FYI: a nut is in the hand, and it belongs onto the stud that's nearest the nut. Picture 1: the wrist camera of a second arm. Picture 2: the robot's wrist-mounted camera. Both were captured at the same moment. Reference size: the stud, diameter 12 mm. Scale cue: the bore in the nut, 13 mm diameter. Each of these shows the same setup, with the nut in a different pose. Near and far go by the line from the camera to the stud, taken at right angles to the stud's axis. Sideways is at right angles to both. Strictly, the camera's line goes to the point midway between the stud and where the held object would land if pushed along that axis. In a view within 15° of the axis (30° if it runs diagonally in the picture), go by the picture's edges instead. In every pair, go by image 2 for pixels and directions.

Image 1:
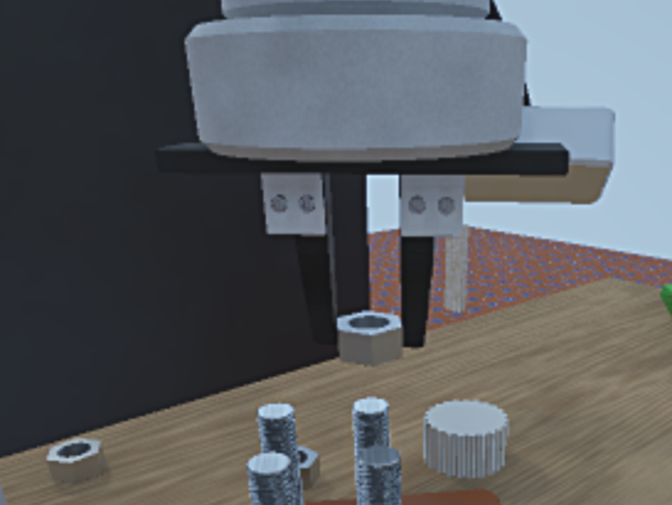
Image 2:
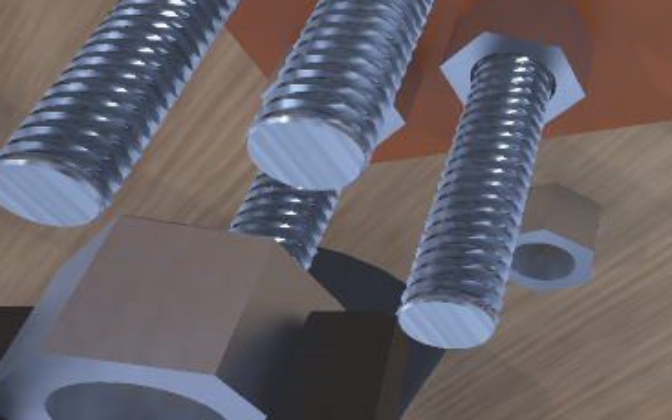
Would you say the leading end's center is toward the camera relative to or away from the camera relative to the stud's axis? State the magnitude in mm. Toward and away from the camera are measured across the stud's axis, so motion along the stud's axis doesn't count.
toward, 3.6 mm
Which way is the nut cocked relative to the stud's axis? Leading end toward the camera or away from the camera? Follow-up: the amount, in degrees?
toward, 1.1°
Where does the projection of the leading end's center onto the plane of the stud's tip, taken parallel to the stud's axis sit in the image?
[287, 128]

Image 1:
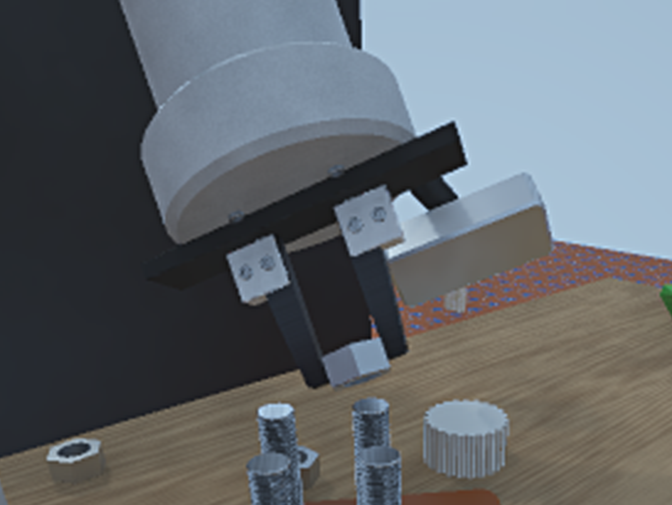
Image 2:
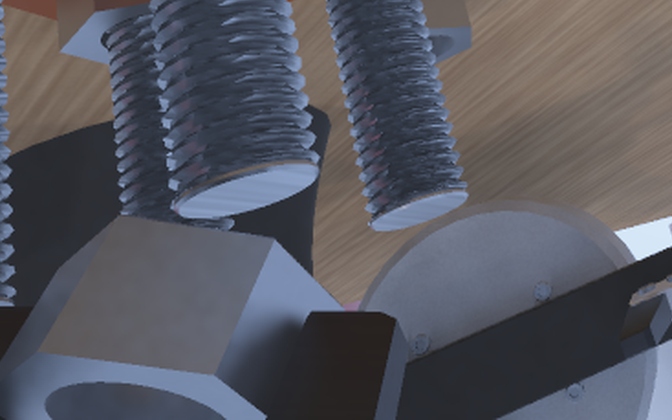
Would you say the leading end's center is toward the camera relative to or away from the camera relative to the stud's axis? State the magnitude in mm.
toward, 2.0 mm
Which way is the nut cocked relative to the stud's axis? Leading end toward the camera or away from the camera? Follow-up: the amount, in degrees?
away, 17.1°
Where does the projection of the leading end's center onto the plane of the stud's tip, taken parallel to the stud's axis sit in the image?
[197, 201]

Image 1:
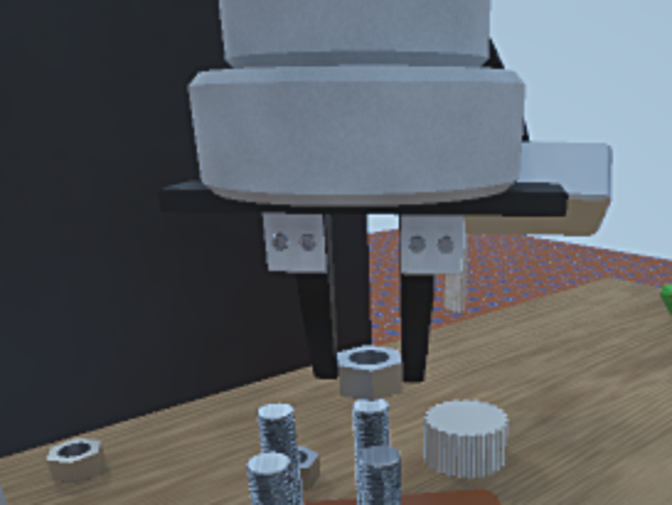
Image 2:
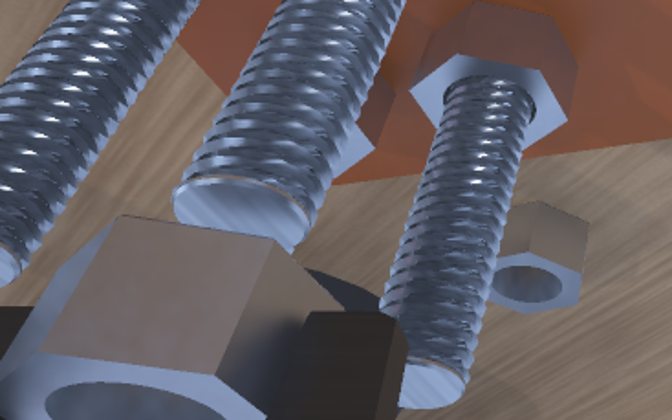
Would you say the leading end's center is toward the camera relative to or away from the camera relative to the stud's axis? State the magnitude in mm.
0.0 mm
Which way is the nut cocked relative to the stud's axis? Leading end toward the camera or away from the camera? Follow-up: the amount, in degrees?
0.0°
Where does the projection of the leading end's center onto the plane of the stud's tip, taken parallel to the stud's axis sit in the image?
[239, 220]

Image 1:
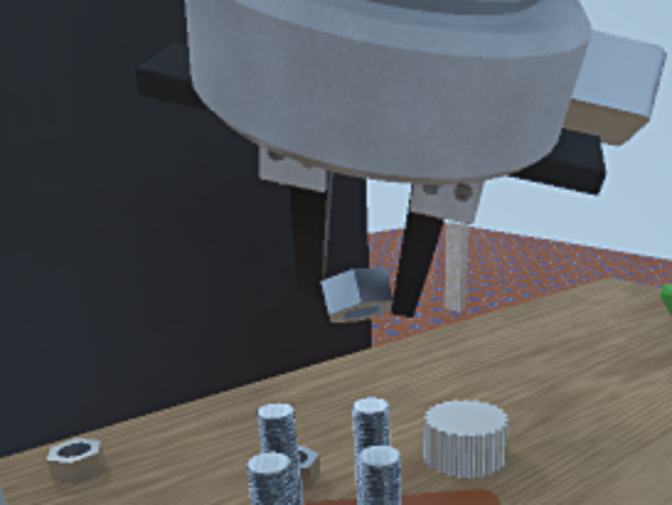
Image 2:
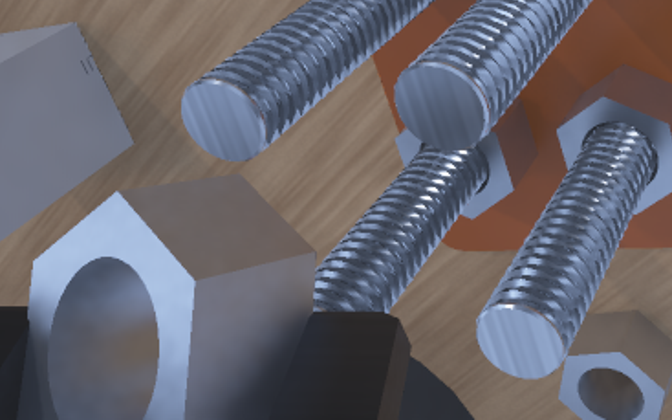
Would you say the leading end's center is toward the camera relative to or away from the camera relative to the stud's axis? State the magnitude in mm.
away, 1.1 mm
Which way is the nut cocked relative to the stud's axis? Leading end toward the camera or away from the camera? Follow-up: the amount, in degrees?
away, 10.6°
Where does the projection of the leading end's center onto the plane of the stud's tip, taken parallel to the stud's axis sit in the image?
[426, 107]

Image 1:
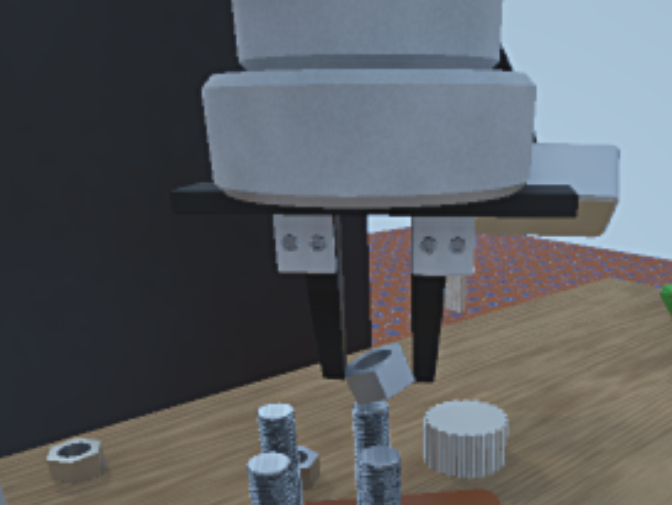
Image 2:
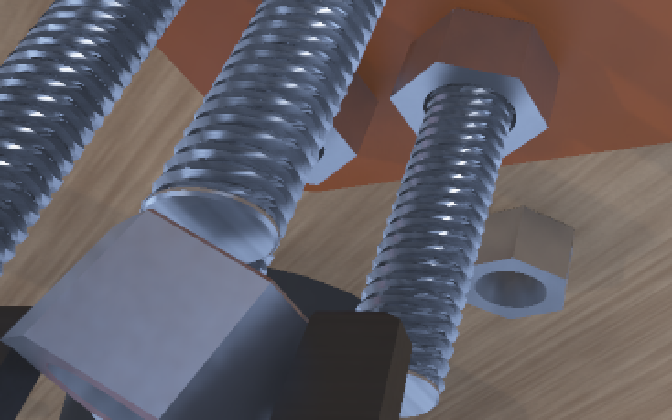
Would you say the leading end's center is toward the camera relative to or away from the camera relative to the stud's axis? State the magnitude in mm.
toward, 3.4 mm
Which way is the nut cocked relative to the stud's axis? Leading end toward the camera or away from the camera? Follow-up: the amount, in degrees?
toward, 13.2°
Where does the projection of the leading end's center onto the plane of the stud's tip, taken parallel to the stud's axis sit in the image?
[258, 224]

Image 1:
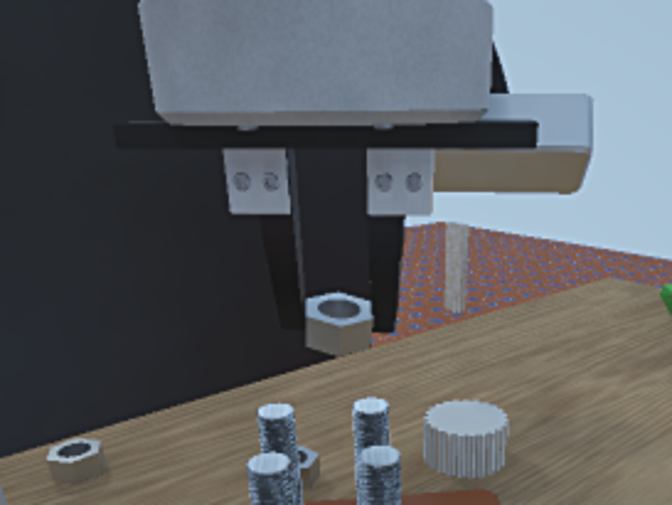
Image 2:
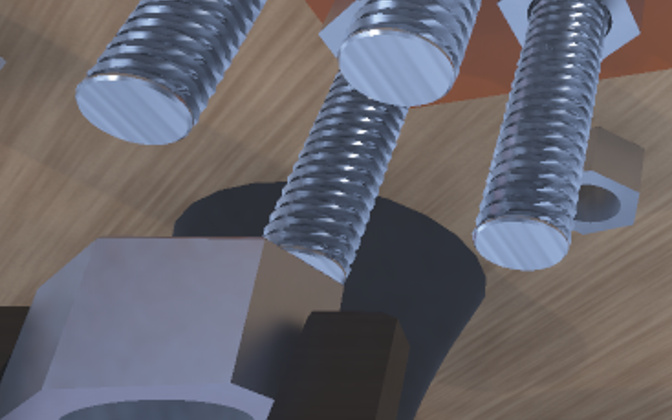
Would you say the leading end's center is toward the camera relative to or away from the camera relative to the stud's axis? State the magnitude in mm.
away, 4.8 mm
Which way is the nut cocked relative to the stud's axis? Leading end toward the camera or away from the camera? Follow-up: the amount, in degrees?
toward, 4.4°
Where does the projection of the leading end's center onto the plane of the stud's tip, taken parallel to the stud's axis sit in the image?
[302, 72]
